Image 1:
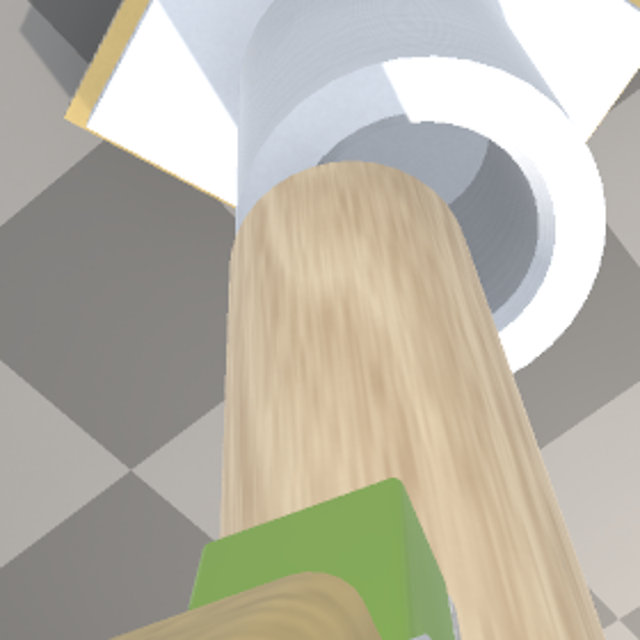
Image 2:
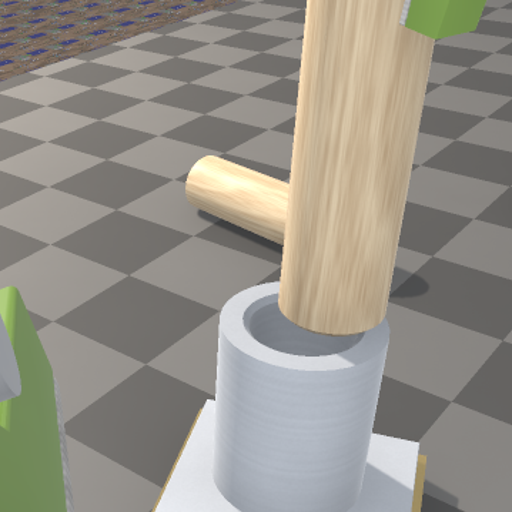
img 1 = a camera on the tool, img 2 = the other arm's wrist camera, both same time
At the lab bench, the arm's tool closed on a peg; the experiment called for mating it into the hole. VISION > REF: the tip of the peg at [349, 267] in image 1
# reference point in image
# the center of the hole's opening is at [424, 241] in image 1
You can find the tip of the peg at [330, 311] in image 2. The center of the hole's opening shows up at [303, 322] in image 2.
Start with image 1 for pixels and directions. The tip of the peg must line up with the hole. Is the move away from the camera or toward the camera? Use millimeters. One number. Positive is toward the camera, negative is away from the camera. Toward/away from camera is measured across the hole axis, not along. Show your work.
Image 1: tip at [349, 267], hole at [424, 241]
Image 2: tip at [330, 311], hole at [303, 322]
Let g be the gap along the axis, d the offset away from image 1's camera, and s the offset to the right in image 1
s ≈ -9.5 mm
In image 1 it looks 0.5 mm out along the axis: 0.43 g + 0.9 d + 0.07 s = 0.5
In image 2 it looks 3.6 mm out along the axis: 0.85 g + 0.43 d - 0.31 s = 3.6
Solving: g = 0.2 mm, d = 1.2 mm
Answer: +1.2
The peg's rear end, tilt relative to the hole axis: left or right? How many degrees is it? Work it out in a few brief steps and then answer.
Tip at [349, 267]
30 mm back along its center line: [369, 396]
If it were straight, that would be at [369, 396]
The difference has a component of 0.0 px left
At about 9.96 px/mm, that's 0.0 / 9.96 = 0.0 mm
Its rear end leans asin(0.0 / 30) = 0° that way
Answer: 0°
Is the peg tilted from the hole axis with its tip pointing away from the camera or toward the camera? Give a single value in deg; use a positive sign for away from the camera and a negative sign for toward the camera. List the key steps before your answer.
If it were straight, the peg would be seen about 26° from end-on
It's seen about 26° from end-on
Its rear end leans 26 - 26 = 0°
Answer: 0
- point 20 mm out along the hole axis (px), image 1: [446, 319]
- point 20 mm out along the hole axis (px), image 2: [310, 256]
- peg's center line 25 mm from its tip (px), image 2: [341, 229]
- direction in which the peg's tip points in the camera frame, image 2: [0.03, 0.83, 0.56]
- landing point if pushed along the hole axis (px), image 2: [330, 312]
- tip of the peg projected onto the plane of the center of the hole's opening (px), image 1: [349, 266]
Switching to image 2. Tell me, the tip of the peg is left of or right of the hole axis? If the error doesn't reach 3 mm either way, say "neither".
right
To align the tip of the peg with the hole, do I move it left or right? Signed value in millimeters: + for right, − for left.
-6.8
